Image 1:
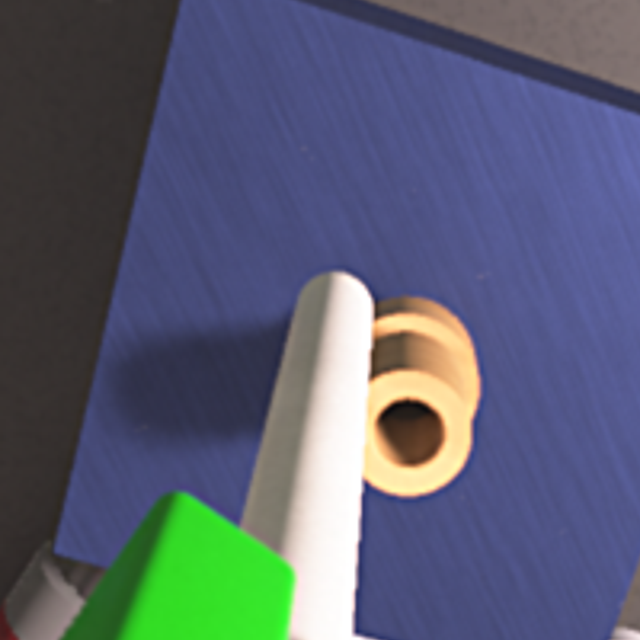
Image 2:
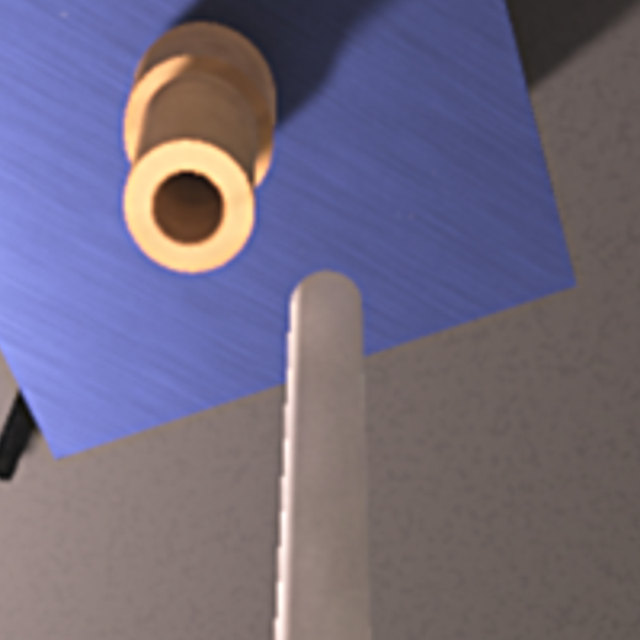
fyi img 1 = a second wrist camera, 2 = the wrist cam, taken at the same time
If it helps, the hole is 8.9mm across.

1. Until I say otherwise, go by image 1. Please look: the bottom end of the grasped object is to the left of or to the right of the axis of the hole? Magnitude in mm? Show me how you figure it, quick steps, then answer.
Tip at x=334, y=310, hole at x=408, y=433
Gap along the axis ≈ 8.6 mm
Pushed straight in, it lands at x=336, y=296
Its miss has a component of 68.2 px to the left
Scale that way ≈ 8.17 px/mm
Offset = 68.2 / 8.17 = 8.3 mm
Final answer: left, 8.3 mm

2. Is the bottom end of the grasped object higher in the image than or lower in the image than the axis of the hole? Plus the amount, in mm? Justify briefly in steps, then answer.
Tip at x=334, y=310, hole at x=408, y=433
Gap along the axis ≈ 8.6 mm
Pushed straight in, it lands at x=336, y=296
Its miss has a component of 137.6 px toward the top of the picture
Scale that way ≈ 8.14 px/mm
Offset = 137.6 / 8.14 = 16.9 mm
Final answer: higher, 16.9 mm

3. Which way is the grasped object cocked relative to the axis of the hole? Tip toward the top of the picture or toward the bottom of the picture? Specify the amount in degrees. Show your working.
Tip at x=334, y=310
50 mm back along its center line: x=316, y=422
If it were straight, that would be at x=316, y=415
The difference has a component of 7.3 px toward the bottom of the picture
At about 10.86 px/mm, that's 7.3 / 10.86 = 0.7 mm
Its rear end leans asin(0.7 / 50) = 1° that way, so its tip points toward the top of the picture
Final answer: up, 1°
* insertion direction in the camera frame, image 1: [-0.04, -0.41, 0.91]
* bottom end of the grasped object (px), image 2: x=327, y=306
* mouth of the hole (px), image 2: x=189, y=207
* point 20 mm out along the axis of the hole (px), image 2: x=179, y=275
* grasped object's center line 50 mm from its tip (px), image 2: x=325, y=509
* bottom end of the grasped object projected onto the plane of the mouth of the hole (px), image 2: x=326, y=276
